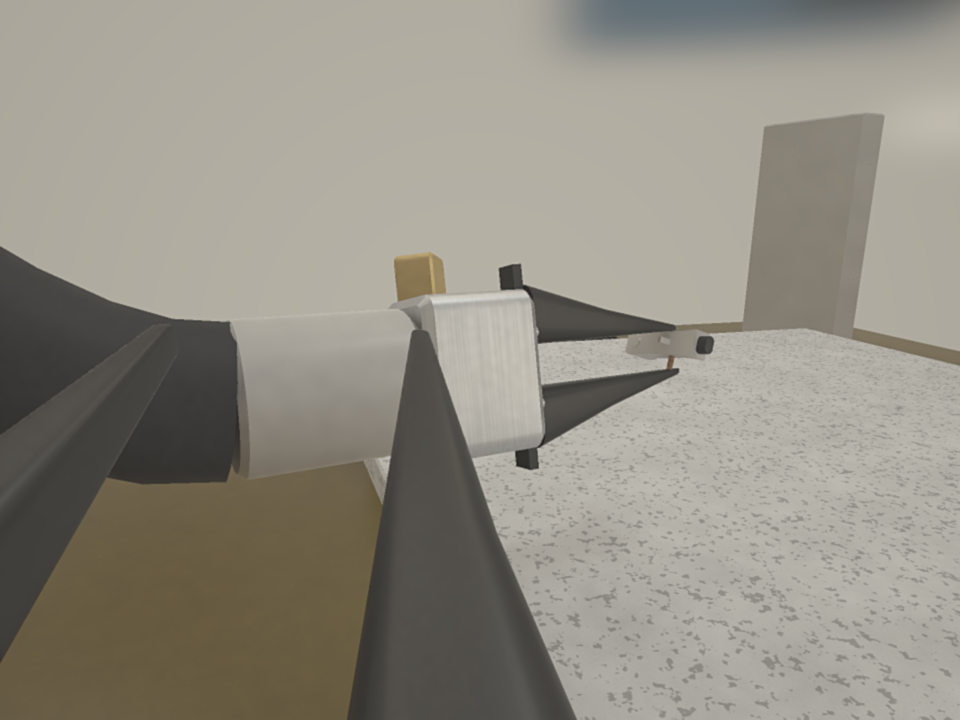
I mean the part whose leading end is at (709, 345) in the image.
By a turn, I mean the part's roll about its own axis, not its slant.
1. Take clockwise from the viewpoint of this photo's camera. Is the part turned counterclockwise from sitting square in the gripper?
no
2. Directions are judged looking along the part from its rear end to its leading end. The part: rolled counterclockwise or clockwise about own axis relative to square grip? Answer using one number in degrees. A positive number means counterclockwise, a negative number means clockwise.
19
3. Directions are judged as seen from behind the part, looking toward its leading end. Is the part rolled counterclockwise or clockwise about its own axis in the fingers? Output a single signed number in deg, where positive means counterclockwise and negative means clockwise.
19
